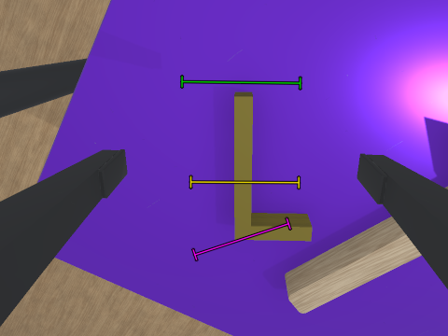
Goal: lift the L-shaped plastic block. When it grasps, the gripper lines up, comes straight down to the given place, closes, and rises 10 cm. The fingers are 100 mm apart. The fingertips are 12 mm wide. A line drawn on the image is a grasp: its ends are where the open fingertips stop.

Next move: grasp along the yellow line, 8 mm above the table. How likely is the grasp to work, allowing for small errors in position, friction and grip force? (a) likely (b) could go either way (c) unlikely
a
